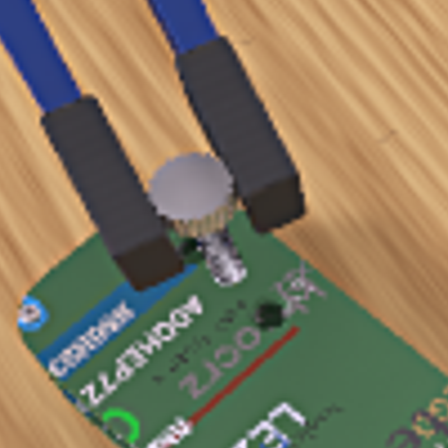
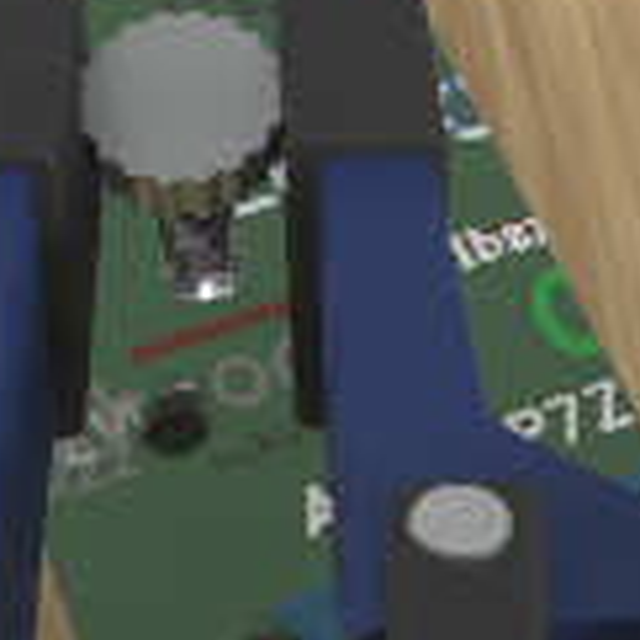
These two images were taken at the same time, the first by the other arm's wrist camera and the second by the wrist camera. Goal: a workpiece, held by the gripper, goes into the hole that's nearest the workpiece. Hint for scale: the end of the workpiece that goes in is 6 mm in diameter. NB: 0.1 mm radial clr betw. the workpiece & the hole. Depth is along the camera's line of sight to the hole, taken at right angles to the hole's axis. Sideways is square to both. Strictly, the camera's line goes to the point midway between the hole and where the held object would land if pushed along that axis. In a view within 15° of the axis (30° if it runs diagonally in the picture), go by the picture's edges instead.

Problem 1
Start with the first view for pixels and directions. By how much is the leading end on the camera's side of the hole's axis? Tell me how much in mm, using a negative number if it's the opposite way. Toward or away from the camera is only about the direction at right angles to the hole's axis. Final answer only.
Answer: 3

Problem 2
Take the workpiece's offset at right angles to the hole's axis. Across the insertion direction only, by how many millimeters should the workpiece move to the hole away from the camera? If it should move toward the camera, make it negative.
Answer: +3 mm

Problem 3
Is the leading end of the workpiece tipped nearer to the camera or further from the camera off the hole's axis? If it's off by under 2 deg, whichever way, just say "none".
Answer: none
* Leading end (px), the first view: (229, 272)
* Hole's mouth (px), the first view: (268, 313)
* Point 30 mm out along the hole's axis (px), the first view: (223, 217)
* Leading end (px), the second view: (203, 270)
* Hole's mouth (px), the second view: (173, 417)
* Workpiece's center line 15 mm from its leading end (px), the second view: (189, 164)
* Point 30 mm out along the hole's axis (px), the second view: (149, 224)
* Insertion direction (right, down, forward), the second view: [0.02, 0.57, 0.82]
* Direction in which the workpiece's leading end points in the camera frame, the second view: [0.04, 0.55, 0.83]
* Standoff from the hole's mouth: 19 mm
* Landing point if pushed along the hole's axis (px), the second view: (213, 388)
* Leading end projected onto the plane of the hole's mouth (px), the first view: (257, 330)

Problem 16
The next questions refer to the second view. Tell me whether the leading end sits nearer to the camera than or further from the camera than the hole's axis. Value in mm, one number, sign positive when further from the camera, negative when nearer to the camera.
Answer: 2

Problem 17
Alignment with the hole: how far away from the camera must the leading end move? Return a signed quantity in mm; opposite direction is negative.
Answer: -2
